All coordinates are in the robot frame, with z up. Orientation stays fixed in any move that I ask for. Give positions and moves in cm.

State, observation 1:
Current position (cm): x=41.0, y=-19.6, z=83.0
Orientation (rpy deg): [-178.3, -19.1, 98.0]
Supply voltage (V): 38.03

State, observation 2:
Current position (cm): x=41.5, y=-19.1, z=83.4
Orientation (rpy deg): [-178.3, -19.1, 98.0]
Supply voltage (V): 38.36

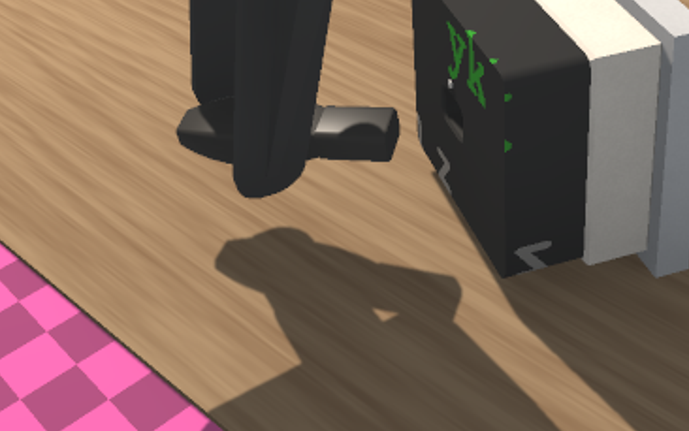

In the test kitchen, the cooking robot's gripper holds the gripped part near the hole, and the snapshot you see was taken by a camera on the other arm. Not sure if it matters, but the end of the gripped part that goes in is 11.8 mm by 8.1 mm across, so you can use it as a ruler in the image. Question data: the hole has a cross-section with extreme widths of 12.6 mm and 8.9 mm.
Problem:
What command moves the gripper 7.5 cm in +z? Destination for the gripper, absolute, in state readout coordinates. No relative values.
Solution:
x=41.5, y=-19.1, z=90.9
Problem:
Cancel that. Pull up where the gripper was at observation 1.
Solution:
x=41.0, y=-19.6, z=83.0
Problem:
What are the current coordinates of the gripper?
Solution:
x=41.5, y=-19.1, z=83.4
